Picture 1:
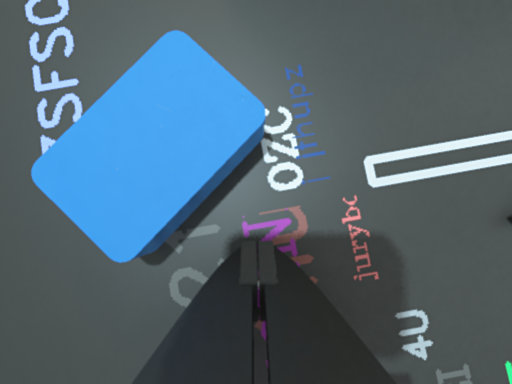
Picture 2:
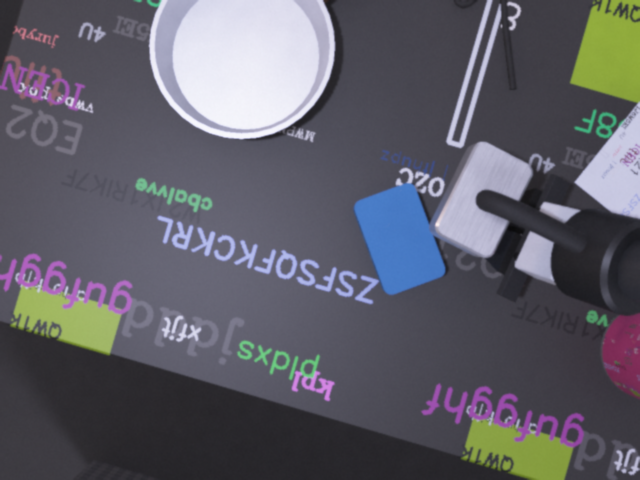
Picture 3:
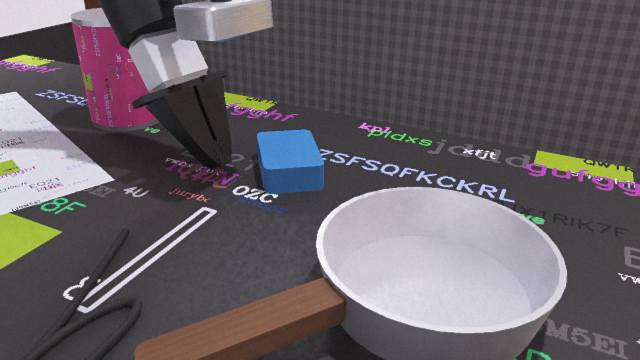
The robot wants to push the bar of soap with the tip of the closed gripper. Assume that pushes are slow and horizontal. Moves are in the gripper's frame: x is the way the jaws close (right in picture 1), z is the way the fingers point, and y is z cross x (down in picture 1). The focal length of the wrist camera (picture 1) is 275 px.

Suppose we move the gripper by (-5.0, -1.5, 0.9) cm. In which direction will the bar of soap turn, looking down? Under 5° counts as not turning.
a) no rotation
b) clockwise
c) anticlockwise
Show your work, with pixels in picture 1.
The push goes from (257, 258) to (133, 219).
In picture 1, it goes mostly left.
The center of mass is at (160, 149). Projected to the push's height, it's at (163, 152).
The push's line passes below the center of mass.
Pushing left, below the center of mass, turns it clockwise.
Answer: b

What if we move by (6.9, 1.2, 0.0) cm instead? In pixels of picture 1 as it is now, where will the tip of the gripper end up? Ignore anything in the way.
(420, 277)
